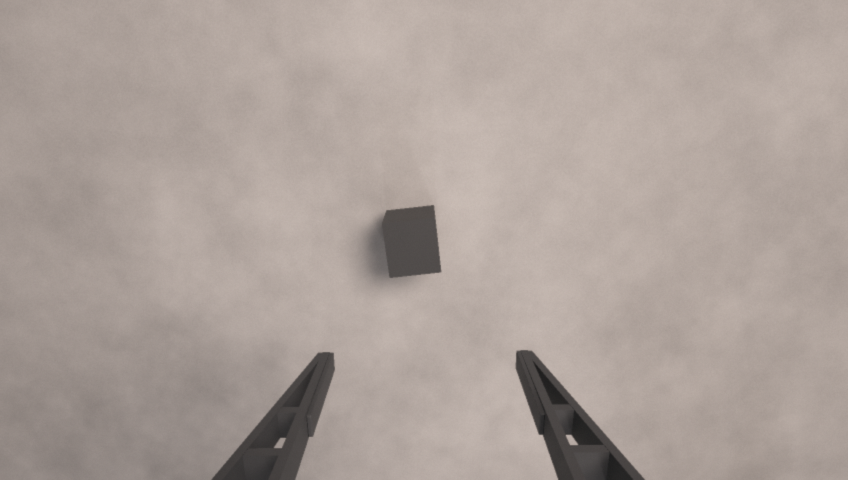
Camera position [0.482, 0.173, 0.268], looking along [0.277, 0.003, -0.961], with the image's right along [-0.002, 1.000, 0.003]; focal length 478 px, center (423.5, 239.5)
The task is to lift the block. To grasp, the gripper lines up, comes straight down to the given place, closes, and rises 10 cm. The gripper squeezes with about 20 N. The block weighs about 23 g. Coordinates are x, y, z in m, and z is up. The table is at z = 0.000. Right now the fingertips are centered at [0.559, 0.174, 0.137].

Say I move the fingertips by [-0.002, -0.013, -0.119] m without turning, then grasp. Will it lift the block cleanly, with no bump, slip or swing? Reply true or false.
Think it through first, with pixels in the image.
Open fingertips: [349, 244] and [452, 243]
Their height above the table: 0.018 m
Way in: clear.
The fingers overlap it by 0.014 m from their tips.
Width at the pads: 0.028 m
Once gripped, the pads press on it head-on.
Weight: about 23 g
Center of mass: [412, 240], 0.002 m horizontally from the middle of where it's gripped
The pads can hold that.
Answer: true
